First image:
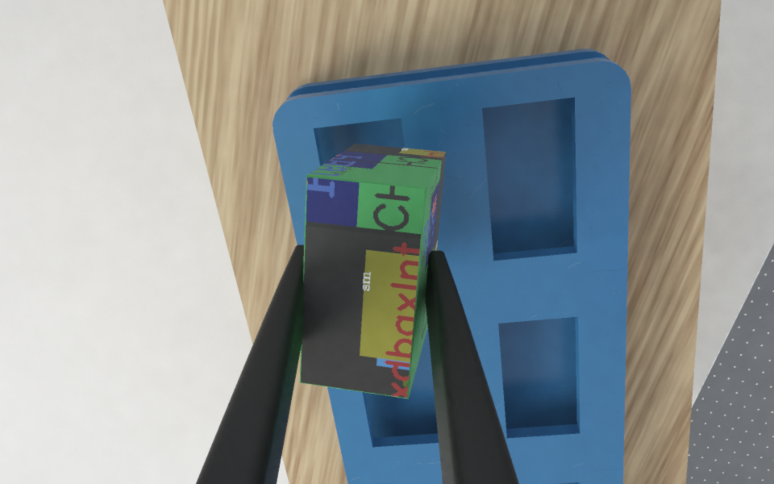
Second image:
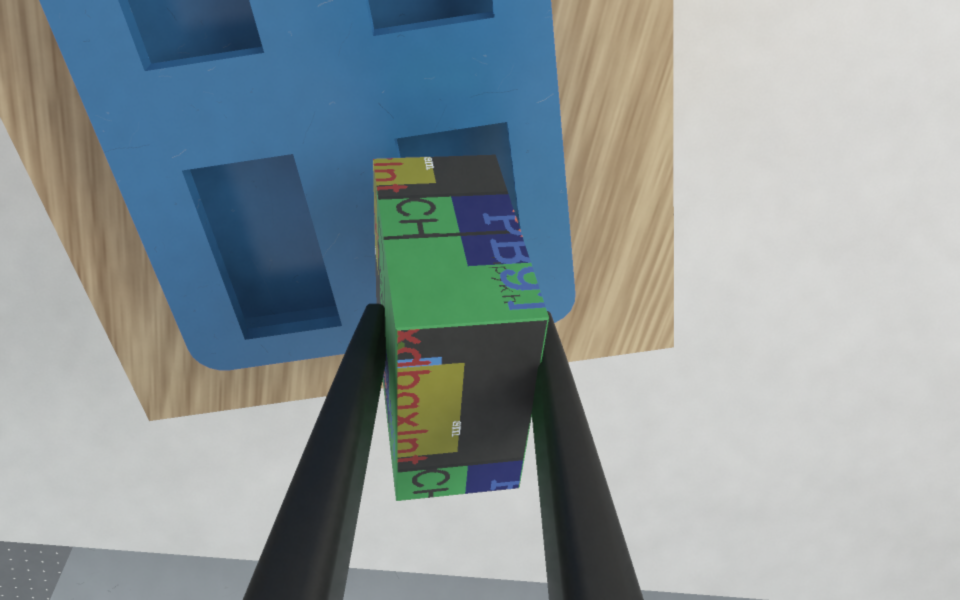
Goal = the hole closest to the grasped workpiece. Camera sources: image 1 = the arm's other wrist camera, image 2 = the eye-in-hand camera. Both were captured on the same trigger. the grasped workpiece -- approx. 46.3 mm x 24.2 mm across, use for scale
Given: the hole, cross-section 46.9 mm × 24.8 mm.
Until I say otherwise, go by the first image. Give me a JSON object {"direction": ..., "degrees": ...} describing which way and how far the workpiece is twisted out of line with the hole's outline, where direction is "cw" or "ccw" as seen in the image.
{"direction": "cw", "degrees": 11}

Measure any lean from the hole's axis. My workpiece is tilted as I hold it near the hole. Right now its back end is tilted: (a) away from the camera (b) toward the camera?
b

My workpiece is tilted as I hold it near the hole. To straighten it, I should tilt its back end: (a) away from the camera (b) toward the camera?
a

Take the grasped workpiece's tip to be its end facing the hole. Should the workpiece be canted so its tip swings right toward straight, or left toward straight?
Left

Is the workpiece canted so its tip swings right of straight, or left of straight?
Right

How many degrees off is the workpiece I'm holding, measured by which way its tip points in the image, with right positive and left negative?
8°

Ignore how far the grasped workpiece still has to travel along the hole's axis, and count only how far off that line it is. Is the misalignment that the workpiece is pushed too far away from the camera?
Yes

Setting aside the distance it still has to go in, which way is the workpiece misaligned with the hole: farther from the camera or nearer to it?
Farther

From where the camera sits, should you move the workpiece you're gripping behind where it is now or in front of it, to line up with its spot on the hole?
In front

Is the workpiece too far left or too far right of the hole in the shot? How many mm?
Right, 8 mm
